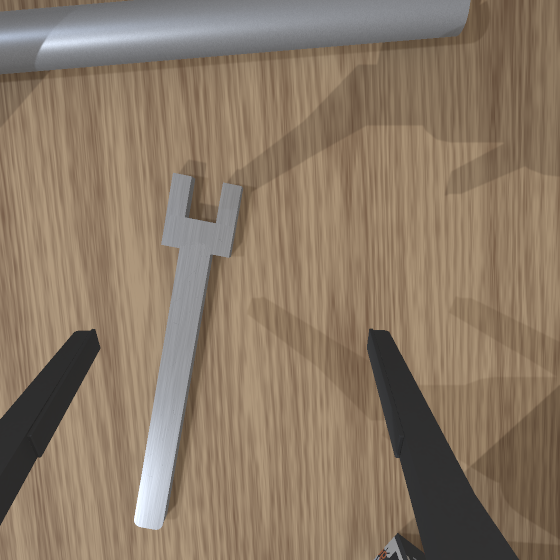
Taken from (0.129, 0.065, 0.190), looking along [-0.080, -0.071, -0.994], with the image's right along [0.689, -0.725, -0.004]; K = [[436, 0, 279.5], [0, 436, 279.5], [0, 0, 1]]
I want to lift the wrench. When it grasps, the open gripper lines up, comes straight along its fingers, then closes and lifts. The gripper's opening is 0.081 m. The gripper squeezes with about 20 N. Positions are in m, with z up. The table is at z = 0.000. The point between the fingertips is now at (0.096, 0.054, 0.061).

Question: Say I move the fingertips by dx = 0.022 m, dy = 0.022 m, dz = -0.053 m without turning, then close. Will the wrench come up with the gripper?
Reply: No.

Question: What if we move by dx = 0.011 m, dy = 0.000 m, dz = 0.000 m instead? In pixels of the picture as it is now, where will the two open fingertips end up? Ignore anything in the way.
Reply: (122, 312) and (393, 312)

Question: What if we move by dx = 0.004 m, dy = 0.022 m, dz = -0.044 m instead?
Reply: (108, 266) and (313, 266)

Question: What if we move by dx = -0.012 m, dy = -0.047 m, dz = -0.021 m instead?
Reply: (198, 436) and (424, 436)

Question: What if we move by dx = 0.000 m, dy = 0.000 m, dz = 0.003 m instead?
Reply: (93, 341) and (370, 340)

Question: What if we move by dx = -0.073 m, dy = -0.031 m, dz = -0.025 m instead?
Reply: (61, 516) and (276, 516)

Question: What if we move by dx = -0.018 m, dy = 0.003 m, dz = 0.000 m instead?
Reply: (50, 373) and (317, 373)

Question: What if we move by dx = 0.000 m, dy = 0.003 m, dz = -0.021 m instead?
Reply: (117, 318) and (350, 318)
